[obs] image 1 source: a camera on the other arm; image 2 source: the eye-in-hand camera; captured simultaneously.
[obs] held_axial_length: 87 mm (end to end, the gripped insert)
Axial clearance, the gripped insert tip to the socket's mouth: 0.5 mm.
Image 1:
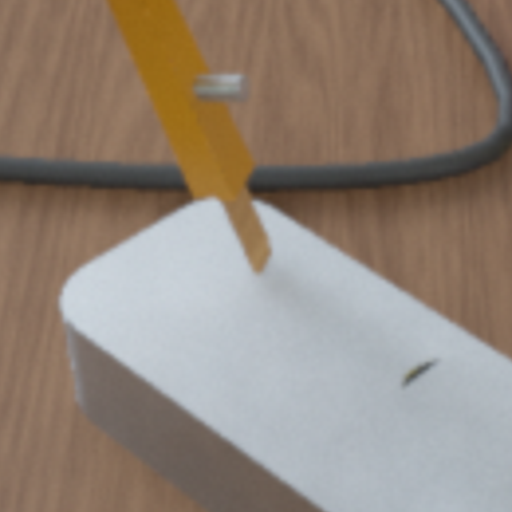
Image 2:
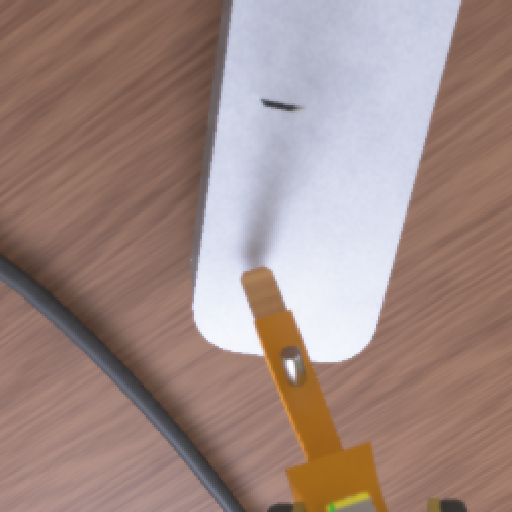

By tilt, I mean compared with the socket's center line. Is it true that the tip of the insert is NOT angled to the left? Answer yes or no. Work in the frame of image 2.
no
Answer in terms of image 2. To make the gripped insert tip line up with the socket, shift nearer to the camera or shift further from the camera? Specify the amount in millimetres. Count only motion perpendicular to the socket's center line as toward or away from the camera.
Nearer, 29.6 mm
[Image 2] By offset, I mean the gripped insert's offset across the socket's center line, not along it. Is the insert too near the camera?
No
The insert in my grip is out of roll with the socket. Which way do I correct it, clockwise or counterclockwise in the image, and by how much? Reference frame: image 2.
Clockwise, by 23°.
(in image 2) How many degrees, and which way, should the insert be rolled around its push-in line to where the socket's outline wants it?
23° clockwise.
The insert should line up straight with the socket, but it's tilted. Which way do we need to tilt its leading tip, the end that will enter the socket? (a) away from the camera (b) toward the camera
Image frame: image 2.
a
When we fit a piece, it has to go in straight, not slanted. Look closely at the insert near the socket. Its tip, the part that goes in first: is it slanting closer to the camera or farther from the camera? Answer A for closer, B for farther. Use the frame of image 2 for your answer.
A
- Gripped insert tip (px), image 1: (264, 266)
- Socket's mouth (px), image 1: (419, 370)
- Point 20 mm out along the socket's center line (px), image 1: (421, 262)
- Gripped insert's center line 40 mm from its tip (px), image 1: (162, 48)
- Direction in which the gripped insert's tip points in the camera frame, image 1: [0.23, 0.66, 0.71]
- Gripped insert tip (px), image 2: (253, 269)
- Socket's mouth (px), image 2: (279, 106)
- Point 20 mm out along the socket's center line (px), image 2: (290, 148)
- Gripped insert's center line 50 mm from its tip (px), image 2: (326, 458)
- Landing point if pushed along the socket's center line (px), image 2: (253, 268)
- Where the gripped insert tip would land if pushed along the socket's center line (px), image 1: (264, 268)
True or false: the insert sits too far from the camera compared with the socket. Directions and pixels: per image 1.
True
